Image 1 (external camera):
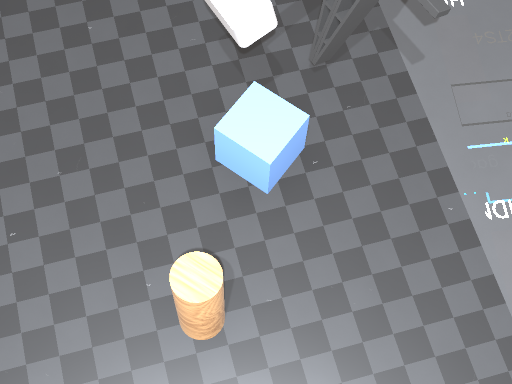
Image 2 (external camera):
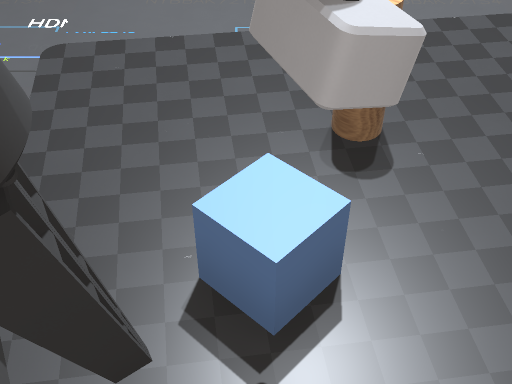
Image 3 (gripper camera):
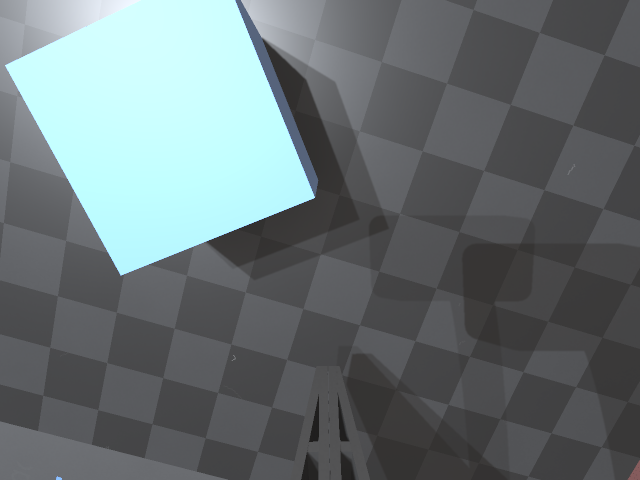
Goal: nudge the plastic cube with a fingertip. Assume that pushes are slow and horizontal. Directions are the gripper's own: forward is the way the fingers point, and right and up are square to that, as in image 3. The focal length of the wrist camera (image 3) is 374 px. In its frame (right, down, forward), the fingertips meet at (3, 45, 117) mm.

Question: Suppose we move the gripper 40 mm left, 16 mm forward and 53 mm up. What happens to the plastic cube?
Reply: It slides, and turns clockwise by about 20° (seen from above).
